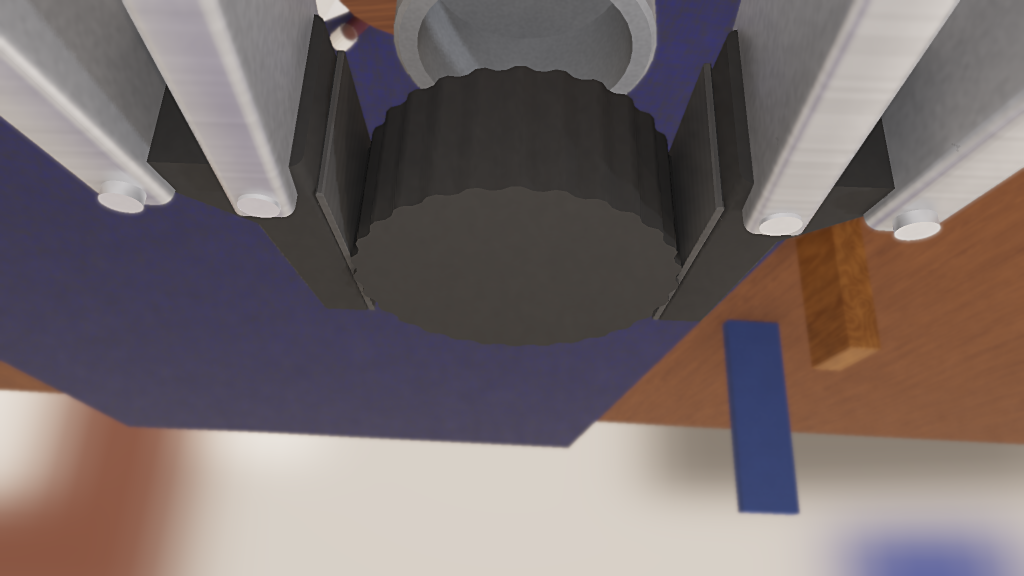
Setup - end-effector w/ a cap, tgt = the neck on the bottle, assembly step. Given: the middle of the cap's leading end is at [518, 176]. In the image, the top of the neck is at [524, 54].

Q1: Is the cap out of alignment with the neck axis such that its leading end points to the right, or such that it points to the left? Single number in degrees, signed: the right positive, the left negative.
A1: 0
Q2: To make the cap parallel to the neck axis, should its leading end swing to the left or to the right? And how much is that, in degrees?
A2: 0°
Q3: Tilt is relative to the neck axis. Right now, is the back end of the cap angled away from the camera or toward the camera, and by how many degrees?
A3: Toward the camera, 6 degrees
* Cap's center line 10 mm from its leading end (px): [517, 231]
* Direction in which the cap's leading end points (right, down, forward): [0.03, -0.88, 0.47]
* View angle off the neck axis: 50°
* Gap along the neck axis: 20.3 mm
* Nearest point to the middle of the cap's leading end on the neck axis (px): [521, 163]
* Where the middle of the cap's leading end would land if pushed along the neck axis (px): [522, 68]
